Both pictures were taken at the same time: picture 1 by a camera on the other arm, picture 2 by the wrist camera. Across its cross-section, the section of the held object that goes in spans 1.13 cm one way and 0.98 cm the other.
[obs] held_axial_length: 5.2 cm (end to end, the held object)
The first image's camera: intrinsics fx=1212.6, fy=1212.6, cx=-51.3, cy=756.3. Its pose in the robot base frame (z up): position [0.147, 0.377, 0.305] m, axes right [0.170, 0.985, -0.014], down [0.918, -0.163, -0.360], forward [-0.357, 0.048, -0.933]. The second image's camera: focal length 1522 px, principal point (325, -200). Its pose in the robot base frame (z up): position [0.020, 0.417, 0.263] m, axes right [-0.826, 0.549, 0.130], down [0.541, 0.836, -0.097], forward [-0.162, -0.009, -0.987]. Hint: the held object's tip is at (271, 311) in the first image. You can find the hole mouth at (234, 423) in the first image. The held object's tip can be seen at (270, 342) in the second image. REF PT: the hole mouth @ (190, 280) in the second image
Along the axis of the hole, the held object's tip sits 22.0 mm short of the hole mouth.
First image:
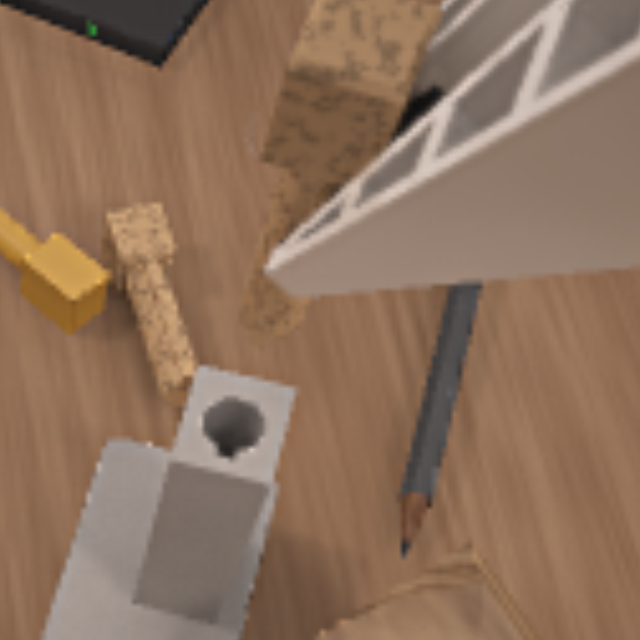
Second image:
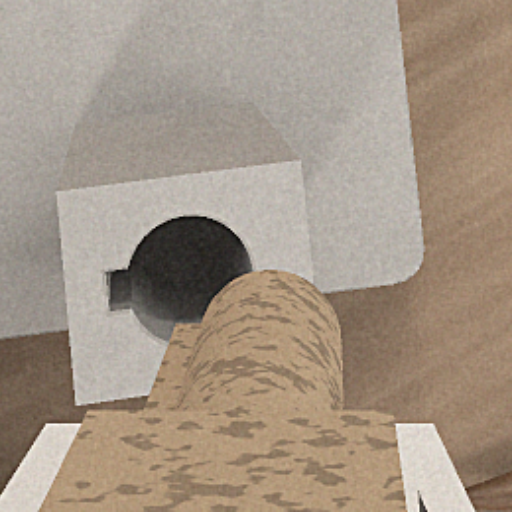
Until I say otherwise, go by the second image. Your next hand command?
Tilt the held object's tail end 7° right, pivoting on its tip. Turn it 6° counterclockwise, as seen from its tail end. Move the held object 4.5 mm left. Then push it straight in.
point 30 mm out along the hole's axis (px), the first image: (276, 296)
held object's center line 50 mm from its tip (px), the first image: (362, 46)
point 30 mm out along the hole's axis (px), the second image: (210, 383)
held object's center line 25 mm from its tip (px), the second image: (252, 474)
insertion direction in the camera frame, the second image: [-0.13, 0.10, 0.99]
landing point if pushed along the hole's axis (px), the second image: (245, 274)
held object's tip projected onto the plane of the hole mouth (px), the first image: (240, 402)
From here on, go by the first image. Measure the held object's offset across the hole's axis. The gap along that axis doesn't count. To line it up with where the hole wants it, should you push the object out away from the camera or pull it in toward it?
Pull in
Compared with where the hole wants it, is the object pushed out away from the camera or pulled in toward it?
Pushed out
